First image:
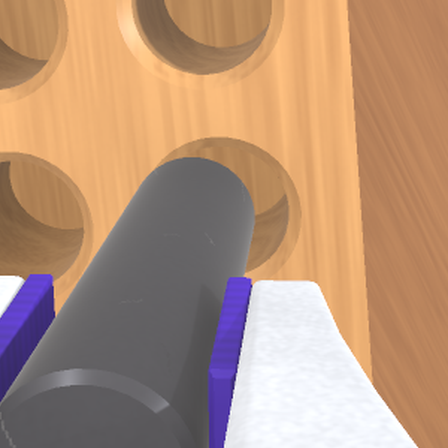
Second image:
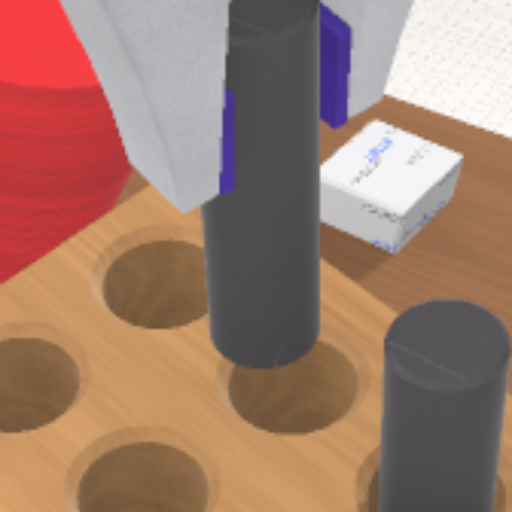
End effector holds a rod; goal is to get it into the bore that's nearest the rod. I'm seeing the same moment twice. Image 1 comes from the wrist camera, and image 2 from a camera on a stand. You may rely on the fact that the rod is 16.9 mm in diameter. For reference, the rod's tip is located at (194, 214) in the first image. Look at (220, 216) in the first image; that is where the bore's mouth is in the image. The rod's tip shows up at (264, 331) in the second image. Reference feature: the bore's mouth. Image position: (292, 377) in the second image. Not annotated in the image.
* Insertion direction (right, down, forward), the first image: [0.03, -0.19, 0.98]
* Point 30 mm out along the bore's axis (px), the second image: (289, 241)
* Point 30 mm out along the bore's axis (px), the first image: (195, 294)
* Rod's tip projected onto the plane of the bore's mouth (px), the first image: (202, 194)
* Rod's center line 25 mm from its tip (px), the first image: (166, 283)
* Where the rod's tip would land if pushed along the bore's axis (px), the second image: (266, 373)
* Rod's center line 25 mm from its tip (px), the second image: (260, 214)
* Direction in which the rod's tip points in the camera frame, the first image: [0.03, -0.19, 0.98]

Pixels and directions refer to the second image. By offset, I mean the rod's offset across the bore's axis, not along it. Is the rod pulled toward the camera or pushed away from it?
pushed

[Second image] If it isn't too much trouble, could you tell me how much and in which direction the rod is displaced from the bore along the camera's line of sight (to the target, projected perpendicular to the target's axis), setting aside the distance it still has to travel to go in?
1.1 mm away from the camera
